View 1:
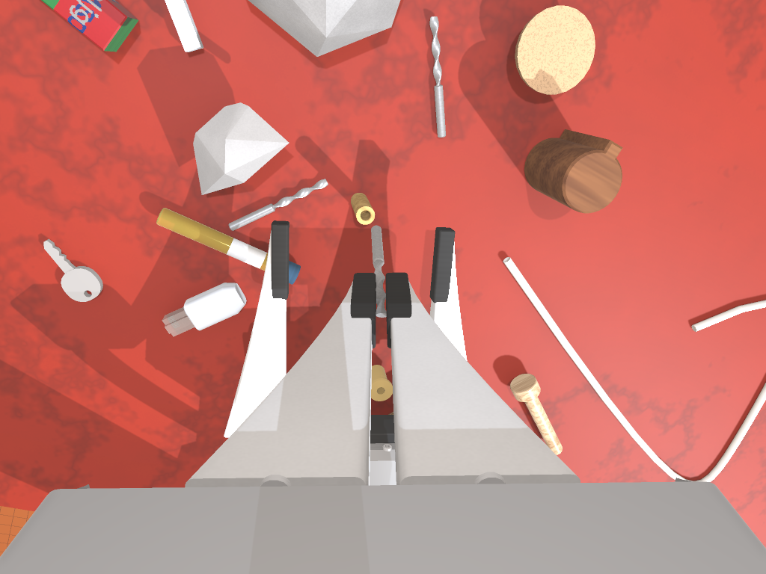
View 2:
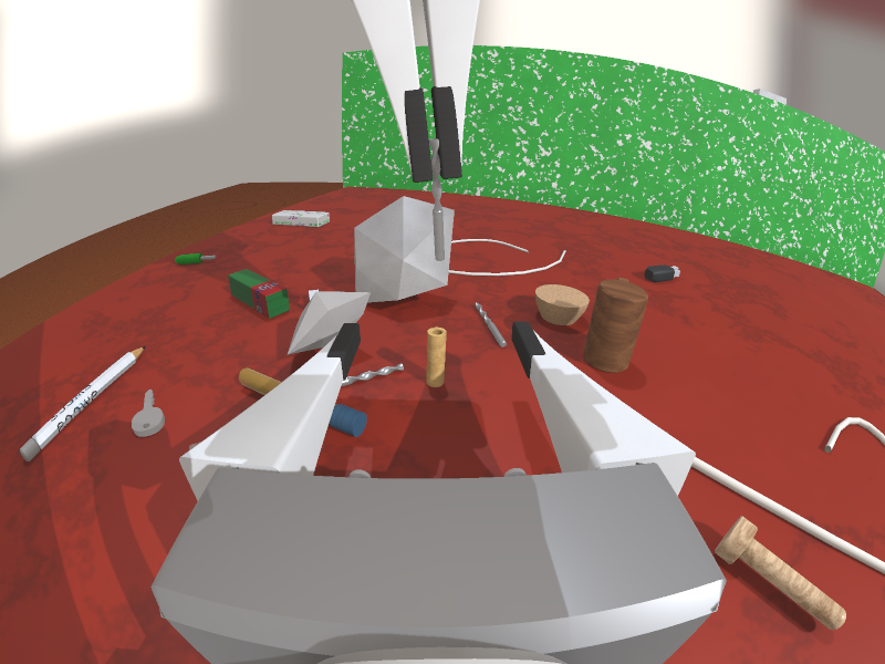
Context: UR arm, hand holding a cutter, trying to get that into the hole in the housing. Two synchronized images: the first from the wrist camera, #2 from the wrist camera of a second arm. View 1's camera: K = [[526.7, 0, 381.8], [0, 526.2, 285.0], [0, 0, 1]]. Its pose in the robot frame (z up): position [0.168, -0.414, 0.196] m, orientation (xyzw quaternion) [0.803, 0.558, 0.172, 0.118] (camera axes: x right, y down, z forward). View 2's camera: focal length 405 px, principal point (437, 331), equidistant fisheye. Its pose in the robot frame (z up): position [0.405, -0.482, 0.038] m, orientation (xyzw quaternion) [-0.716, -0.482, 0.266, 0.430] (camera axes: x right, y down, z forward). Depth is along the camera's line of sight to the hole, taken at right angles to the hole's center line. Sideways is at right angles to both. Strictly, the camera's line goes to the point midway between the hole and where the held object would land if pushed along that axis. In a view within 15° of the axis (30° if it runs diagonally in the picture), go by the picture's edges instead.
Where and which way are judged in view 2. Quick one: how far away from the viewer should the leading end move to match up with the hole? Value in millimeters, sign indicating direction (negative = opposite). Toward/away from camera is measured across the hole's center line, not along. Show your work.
View 2: leading end at (440, 259), hole at (437, 331)
View 1: leading end at (376, 229), hole at (365, 215)
Let g be the gap along the axis, d the offset away from view 2's camera, and s the offset to the right in view 2
s ≈ 0.1 mm
In view 2 it looks 34.1 mm out along the axis: 0.87 g + 0.49 d = 34.1
In view 1 it looks 7.3 mm out along the axis: 0.28 g - 0.85 d + 0.45 s = 7.3
Solving: g = 37.1 mm, d = 3.7 mm
Answer: -3.7
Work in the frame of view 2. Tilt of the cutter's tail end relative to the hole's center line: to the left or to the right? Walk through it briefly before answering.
Leading end at (440, 259)
50 mm back along its center line: (435, 158)
If it were straight, that would be at (444, 152)
The difference has a component of 8.5 px to the left
At about 2.39 px/mm, that's 8.5 / 2.39 = 3.6 mm
Its tail end leans asin(3.6 / 50) = 4° that way, so its leading end points to the right
Answer: Left
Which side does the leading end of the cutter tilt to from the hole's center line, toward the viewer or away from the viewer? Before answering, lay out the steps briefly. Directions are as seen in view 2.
If it were straight, the cutter would be seen about 71° from end-on
It's seen about 56° from end-on
Its tail end leans 71 - 56 = 15° toward the viewer, so its leading end points away from the viewer
Answer: Away
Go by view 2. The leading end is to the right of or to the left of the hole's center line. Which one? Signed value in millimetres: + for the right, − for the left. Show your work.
Leading end at (440, 259), hole at (437, 331)
Gap along the axis ≈ 37.1 mm
Pushed straight in, it lands at (437, 328)
Its miss has a component of 0.1 px to the right
Scale that way ≈ 1.98 px/mm
Offset = 0.1 / 1.98 = 0.1 mm
Answer: 0.1
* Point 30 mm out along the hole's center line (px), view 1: (373, 232)
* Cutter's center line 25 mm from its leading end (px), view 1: (378, 261)
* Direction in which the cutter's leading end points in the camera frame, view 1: [-0.05, -0.60, 0.80]
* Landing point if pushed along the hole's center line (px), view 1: (366, 208)
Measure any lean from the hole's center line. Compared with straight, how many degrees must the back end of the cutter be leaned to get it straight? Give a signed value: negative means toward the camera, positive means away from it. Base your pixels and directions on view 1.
-11°
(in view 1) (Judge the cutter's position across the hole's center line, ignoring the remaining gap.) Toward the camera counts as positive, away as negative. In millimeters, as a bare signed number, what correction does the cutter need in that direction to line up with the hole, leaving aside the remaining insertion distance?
-3.2
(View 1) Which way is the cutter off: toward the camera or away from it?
Toward the camera, 3.2 mm.
